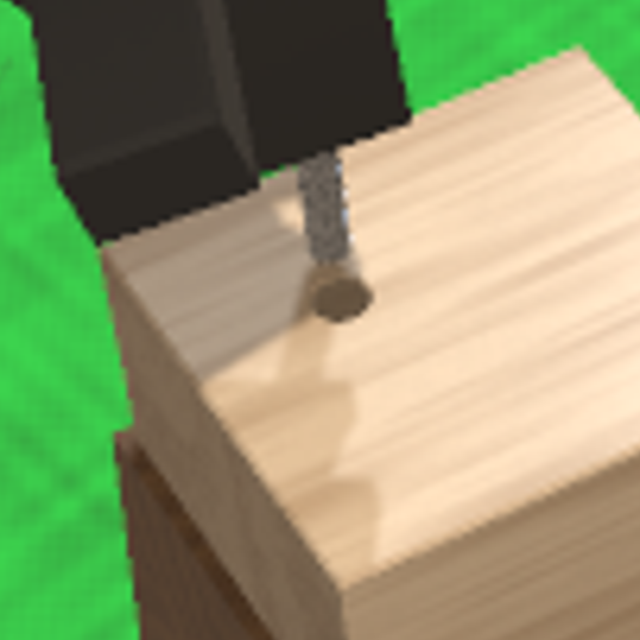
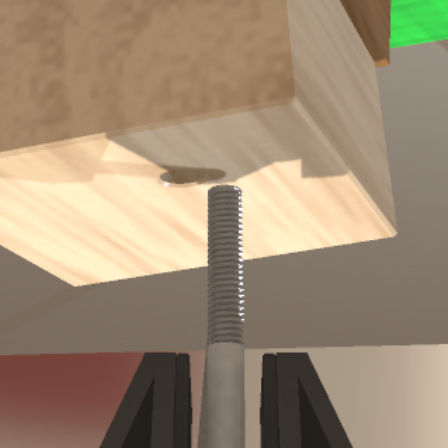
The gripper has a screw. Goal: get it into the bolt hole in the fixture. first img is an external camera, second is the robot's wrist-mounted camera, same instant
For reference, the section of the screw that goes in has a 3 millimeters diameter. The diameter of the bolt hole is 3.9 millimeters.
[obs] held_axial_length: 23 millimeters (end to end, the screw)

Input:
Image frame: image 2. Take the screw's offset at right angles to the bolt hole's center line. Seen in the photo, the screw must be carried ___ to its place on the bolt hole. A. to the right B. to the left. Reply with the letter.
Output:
B

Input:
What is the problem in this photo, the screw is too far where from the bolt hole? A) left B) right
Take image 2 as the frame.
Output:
B

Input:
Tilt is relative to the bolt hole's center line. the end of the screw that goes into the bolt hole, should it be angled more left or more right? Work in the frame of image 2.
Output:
left

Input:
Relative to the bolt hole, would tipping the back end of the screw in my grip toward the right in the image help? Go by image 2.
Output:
Yes

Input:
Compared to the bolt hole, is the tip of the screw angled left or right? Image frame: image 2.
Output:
Right.
